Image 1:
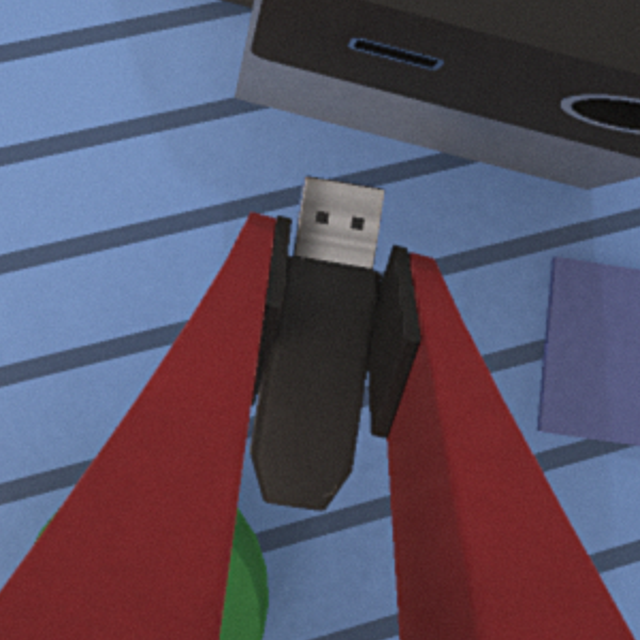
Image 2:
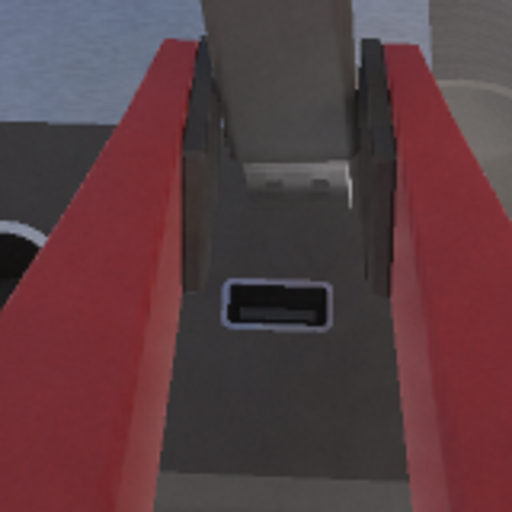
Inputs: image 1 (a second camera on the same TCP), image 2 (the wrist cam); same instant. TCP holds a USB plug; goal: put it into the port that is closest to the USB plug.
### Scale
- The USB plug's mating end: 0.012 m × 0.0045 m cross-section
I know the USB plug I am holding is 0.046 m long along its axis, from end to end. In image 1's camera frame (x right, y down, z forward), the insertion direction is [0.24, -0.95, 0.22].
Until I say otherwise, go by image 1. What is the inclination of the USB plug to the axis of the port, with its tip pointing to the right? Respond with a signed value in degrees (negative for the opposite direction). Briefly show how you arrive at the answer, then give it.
Tip at (344, 182)
30 mm back along its center line: (311, 386)
If it were straight, that would be at (296, 385)
The difference has a component of 15.1 px to the right
At about 6.93 px/mm, that's 15.1 / 6.93 = 2.2 mm
Its back end leans asin(2.2 / 30) = 4° that way, so its tip points to the left
Answer: -4

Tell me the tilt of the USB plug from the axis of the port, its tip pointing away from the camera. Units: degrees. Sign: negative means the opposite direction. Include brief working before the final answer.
If it were straight, the USB plug would be seen about 82° from end-on
It's seen about 87° from end-on
Its back end leans 87 - 82 = 5° further from the camera, so its tip points nearer to the camera
Answer: -5

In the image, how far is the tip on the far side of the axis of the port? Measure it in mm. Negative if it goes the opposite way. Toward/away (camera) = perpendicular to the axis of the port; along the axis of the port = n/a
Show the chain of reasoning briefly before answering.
Image 1: tip at (344, 182), port at (395, 53)
Image 2: tip at (300, 194), port at (277, 304)
Let g be the gap along the axis, d the offset away from image 1's camera, and s the offset to the right in image 1
s ≈ -3.2 mm
In image 1 it looks 20.6 mm out along the axis: 0.96 g + 0.27 d = 20.6
In image 2 it looks 12.4 mm out along the axis: 0.4 g + 0.91 d - 0.1 s = 12.4
Solving: g = 20.2 mm, d = 4.4 mm
Answer: +4.4

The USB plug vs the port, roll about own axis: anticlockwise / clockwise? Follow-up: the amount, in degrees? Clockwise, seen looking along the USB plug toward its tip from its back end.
1 degree anticlockwise
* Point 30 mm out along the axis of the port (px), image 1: (350, 250)
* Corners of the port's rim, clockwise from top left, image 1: (357, 38), (440, 60), (431, 68), (352, 47)
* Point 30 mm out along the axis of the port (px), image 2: (278, 188)
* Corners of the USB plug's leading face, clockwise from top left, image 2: (251, 178), (351, 176), (351, 210), (249, 211)
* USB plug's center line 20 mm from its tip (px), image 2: (288, 92)
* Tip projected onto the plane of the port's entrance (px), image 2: (298, 270)
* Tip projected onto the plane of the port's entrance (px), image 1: (373, 56)
